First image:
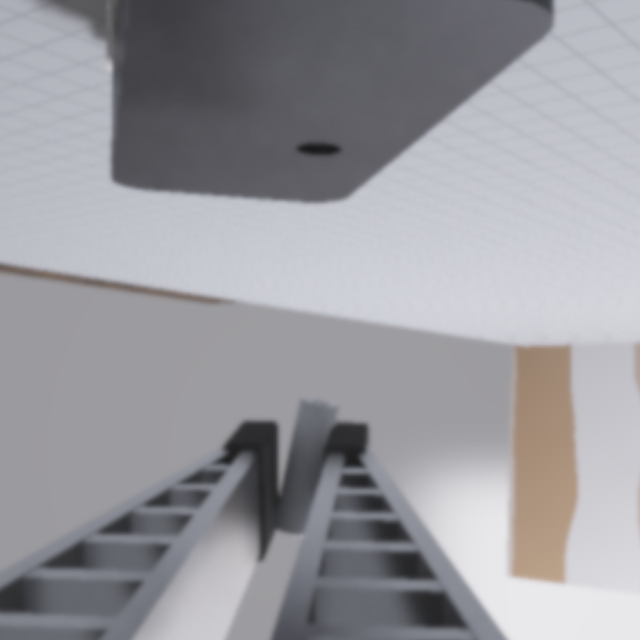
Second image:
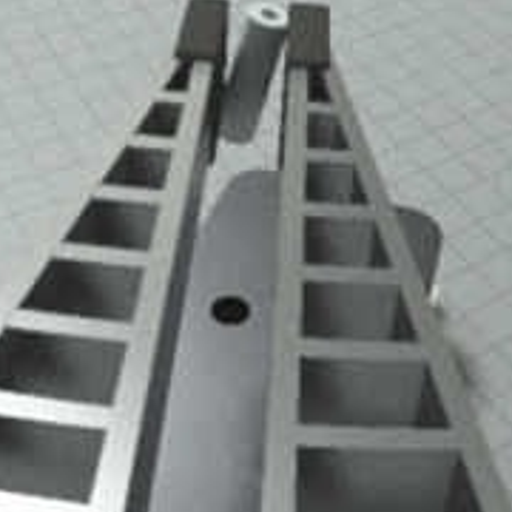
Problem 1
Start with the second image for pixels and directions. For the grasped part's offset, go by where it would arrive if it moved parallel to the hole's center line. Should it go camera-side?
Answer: Yes.

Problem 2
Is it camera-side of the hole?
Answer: No.

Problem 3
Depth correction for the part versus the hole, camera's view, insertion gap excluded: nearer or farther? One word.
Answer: nearer

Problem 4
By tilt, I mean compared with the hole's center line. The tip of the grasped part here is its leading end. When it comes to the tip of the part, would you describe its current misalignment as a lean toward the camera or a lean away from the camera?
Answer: Toward

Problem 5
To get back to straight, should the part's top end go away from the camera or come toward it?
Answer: Toward

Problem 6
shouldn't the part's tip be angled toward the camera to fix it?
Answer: no

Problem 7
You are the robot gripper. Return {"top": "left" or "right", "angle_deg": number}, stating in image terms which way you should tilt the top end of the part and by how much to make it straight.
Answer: {"top": "left", "angle_deg": 12}
